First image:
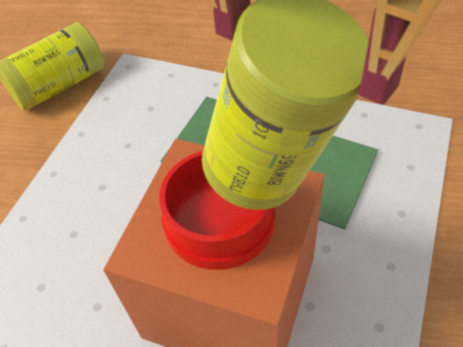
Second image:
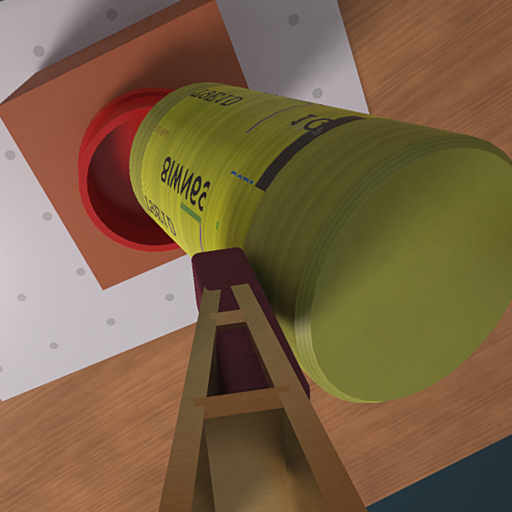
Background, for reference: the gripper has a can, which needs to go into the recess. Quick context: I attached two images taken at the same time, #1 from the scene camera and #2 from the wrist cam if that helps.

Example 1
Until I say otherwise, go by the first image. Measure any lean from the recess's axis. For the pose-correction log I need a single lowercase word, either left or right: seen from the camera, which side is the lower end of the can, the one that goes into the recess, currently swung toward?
left
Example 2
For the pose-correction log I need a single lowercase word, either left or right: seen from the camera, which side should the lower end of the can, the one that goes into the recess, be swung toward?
right
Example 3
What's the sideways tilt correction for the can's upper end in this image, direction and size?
Left, 13°
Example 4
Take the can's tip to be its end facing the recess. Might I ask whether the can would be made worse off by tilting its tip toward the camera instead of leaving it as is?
No
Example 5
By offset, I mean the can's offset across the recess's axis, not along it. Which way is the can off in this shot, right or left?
It's off to the right.
